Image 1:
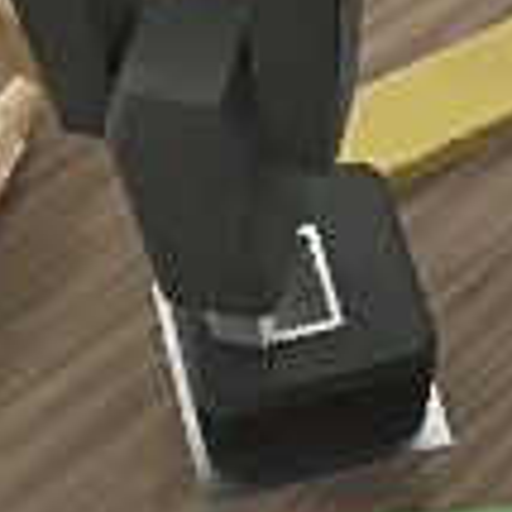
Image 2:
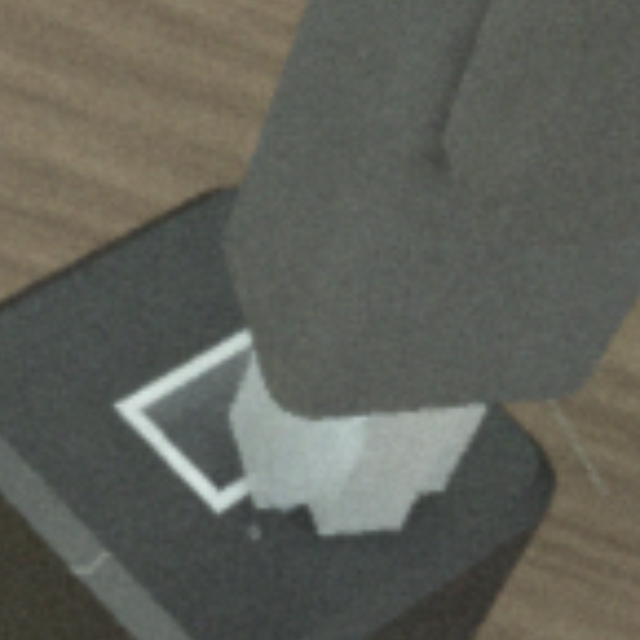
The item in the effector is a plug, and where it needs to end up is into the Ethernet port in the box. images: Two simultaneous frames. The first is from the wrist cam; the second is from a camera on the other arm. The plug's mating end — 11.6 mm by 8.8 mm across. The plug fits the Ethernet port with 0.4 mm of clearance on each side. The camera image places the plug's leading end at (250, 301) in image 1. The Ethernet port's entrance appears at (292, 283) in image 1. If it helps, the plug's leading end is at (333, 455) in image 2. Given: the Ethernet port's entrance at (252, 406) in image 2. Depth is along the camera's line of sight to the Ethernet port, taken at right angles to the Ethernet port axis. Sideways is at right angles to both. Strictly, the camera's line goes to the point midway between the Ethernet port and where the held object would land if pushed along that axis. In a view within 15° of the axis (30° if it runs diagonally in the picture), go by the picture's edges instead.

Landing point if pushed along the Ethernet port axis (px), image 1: (250, 303)
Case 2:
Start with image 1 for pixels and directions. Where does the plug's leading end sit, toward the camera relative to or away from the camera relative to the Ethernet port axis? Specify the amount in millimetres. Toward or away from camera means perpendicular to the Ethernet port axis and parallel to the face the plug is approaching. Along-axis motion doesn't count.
Toward, 2.2 mm
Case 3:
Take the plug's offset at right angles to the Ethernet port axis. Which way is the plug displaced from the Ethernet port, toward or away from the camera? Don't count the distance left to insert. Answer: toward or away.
toward
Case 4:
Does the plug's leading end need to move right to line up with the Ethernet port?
Yes
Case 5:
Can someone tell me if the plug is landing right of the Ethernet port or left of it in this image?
It's landing left of it.
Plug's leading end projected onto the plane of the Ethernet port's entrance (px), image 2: (331, 459)
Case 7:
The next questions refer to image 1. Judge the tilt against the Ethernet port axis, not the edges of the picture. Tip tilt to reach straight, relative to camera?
2° away from the camera.
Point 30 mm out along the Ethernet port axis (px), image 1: (283, 160)
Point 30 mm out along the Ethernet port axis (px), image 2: (387, 57)
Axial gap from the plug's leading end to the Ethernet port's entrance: 0.5 mm
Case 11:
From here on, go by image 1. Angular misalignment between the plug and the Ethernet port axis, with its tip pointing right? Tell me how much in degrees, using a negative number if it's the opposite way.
+3
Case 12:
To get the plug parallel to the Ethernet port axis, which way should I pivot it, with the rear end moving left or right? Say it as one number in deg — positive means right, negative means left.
+3
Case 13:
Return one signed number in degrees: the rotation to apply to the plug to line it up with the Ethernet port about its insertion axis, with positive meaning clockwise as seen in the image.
-28
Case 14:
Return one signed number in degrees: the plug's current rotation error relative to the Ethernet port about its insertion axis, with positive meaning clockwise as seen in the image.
28
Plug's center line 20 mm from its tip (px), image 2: (428, 256)
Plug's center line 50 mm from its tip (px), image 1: (191, 60)
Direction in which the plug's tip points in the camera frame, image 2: [-0.14, 0.54, 0.83]
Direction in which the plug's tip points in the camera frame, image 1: [0.06, 0.48, 0.88]
